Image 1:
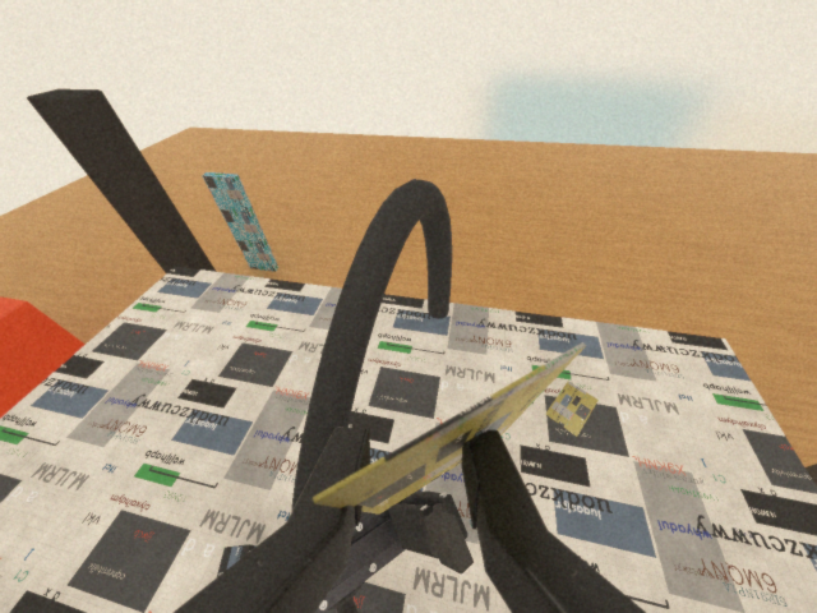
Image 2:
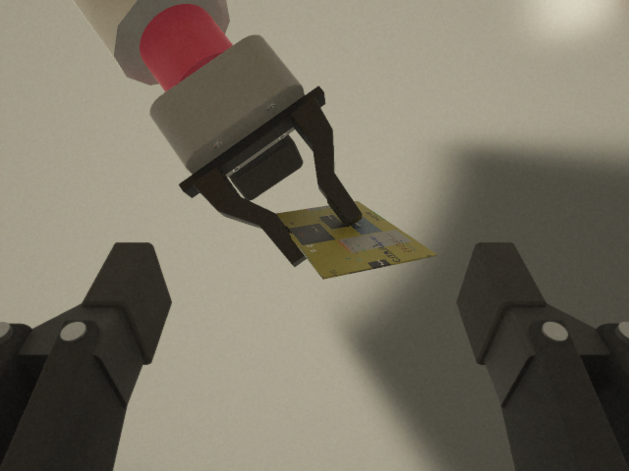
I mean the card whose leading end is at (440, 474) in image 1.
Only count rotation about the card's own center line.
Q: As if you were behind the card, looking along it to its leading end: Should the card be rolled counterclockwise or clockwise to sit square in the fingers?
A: Clockwise
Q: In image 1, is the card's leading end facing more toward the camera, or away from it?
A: Away
